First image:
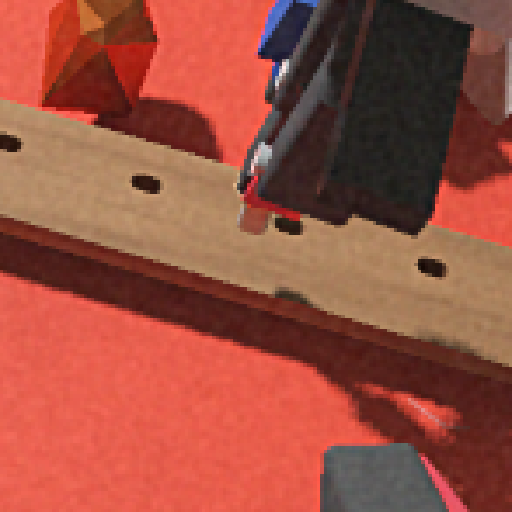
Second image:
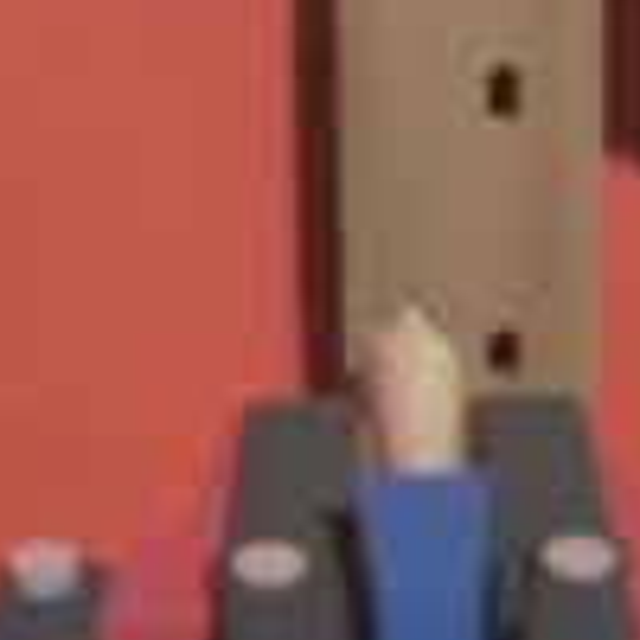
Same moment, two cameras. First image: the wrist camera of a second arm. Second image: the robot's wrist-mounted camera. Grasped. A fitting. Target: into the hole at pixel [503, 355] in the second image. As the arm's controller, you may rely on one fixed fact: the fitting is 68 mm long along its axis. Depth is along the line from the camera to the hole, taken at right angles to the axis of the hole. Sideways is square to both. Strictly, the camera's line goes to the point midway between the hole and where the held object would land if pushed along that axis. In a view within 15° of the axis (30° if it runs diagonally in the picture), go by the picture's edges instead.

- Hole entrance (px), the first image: (288, 225)
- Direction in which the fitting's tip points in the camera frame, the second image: [-0.04, -0.19, 0.98]
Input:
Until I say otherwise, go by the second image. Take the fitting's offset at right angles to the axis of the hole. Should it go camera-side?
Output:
No.
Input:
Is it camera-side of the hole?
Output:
Yes.
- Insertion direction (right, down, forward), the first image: [-0.12, 0.58, 0.81]
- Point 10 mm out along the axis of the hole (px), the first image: (300, 195)
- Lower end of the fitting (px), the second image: (407, 332)
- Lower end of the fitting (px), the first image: (251, 226)
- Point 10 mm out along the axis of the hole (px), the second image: (522, 386)
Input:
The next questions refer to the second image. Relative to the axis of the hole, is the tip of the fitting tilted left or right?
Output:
Right
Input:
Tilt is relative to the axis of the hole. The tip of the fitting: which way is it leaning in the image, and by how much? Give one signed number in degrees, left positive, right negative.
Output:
-6°
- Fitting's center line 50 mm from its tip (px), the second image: (420, 546)
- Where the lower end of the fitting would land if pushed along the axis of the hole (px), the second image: (391, 297)
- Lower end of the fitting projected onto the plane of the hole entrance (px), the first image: (239, 263)
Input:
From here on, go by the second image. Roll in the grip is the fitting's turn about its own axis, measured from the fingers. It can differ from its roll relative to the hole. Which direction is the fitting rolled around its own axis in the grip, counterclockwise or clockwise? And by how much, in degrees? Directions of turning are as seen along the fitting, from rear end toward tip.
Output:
Hard to tell from this view: somewhere between 12° clockwise and 18° counterclockwise. A closer look or another angle would help.
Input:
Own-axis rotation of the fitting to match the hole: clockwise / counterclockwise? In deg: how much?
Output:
Hard to tell from this view: somewhere between 22° clockwise and 8° counterclockwise. I'd look again from closer, or from another side.
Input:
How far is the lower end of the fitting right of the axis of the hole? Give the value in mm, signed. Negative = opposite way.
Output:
-7.7
